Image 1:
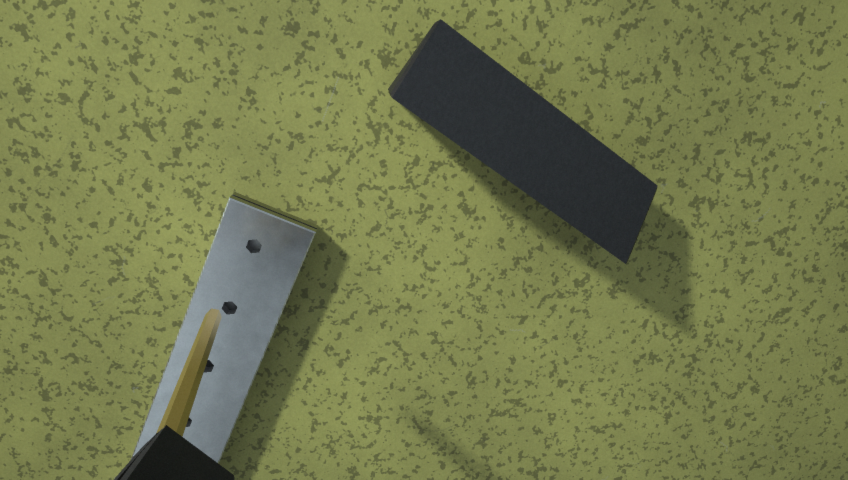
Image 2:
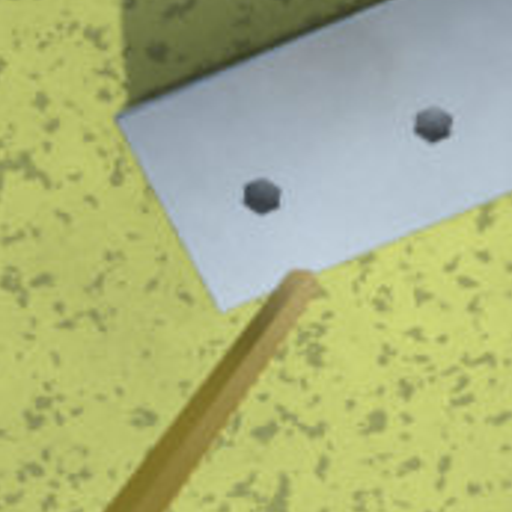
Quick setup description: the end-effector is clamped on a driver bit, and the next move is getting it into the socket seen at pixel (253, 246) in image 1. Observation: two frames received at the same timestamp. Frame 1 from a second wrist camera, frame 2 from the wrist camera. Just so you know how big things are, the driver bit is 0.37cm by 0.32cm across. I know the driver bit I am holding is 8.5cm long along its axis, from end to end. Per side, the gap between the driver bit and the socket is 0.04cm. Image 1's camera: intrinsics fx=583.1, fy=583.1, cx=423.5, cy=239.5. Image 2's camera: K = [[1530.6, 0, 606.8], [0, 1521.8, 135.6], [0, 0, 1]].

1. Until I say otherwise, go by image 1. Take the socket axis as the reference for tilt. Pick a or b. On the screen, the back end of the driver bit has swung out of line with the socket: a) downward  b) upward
b
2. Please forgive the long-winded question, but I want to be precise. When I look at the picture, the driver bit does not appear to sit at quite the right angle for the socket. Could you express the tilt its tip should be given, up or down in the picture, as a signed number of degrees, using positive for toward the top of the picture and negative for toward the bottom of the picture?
+5°
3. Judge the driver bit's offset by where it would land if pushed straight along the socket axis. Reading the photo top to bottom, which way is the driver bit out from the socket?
Toward the bottom
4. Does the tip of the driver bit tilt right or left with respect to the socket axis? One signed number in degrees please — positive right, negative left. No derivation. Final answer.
-8
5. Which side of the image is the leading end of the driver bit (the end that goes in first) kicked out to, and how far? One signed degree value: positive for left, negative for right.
8°
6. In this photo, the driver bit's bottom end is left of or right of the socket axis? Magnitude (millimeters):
Left, 3.9 mm
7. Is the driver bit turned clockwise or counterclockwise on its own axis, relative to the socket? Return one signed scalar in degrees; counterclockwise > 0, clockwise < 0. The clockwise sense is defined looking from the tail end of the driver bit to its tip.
-22
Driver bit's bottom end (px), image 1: [213, 315]
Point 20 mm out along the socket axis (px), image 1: [238, 270]
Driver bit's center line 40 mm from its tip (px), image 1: [185, 392]
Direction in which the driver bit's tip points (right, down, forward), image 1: [-0.22, -0.20, 0.95]
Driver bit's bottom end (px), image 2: [301, 284]
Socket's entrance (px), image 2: [262, 196]
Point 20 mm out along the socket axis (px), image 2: [236, 264]
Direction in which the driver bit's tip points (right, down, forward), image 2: [0.06, -0.26, 0.96]
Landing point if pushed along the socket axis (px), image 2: [330, 174]
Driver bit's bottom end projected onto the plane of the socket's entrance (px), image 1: [242, 269]
